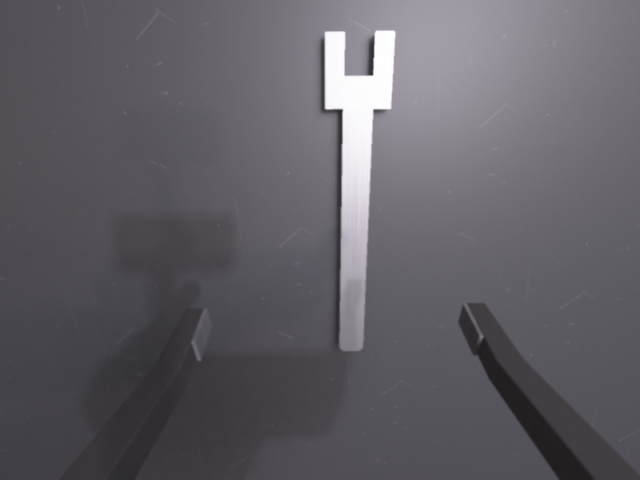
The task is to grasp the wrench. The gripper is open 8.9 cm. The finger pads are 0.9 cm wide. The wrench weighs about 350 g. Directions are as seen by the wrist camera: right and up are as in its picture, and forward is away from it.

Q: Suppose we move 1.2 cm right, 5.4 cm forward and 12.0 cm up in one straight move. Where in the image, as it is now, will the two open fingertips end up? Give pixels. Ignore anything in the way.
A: [267, 60] and [441, 56]

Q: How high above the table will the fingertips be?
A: 3.7 cm

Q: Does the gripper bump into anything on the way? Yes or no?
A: No
